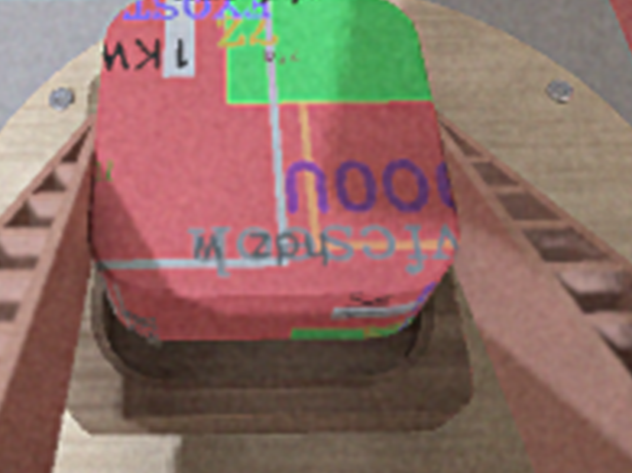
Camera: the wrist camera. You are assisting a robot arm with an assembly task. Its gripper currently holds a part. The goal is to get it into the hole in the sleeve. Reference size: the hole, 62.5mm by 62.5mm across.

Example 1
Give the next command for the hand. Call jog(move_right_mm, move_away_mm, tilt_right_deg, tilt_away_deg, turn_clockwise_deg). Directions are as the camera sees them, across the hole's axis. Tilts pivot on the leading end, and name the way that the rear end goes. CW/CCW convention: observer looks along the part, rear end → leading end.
jog(-0.1, -1.2, 0, 0, 0)
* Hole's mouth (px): [257, 215]
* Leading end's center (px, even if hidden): [260, 186]
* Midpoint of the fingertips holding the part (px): [261, 139]
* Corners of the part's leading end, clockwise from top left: [125, 69], [383, 66], [430, 333], [106, 338]
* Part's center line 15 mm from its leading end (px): [264, 150]
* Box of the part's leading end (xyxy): [106, 66, 430, 338]
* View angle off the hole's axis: 24°
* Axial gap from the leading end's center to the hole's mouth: 11.1 mm
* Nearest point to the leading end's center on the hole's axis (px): [259, 192]
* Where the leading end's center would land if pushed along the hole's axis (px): [258, 210]
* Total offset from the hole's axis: 1.2 mm
